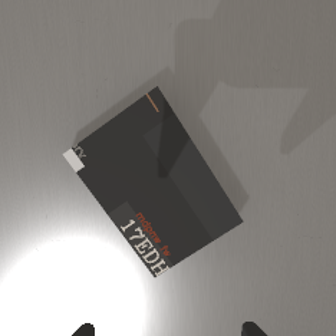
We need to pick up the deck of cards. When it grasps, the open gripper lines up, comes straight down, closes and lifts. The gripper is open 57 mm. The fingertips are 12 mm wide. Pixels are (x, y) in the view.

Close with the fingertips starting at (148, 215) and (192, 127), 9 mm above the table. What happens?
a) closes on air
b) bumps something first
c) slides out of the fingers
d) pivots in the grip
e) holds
b
